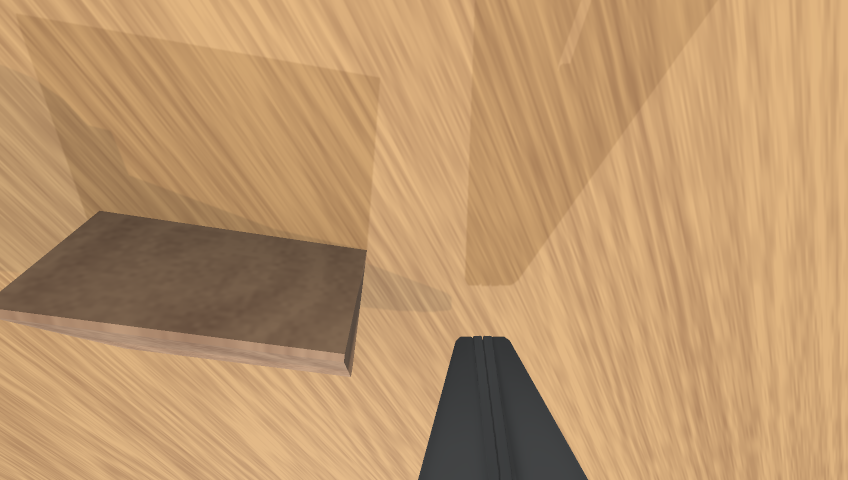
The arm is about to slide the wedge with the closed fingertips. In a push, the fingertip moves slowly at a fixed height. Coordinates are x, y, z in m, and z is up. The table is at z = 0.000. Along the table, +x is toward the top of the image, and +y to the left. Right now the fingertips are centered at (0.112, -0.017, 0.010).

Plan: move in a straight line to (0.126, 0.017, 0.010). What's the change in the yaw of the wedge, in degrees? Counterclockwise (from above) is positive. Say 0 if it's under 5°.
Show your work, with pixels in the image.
The push goes from (481, 343) to (329, 296).
In the image, it goes mostly left.
The center of mass is at (221, 312).
The push's line passes above the center of mass.
Pushing left, above the center of mass, turns it counterclockwise.
Answer: 13

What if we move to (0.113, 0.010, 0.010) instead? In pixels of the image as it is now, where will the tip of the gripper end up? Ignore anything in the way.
(361, 340)

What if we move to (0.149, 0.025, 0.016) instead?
(257, 212)
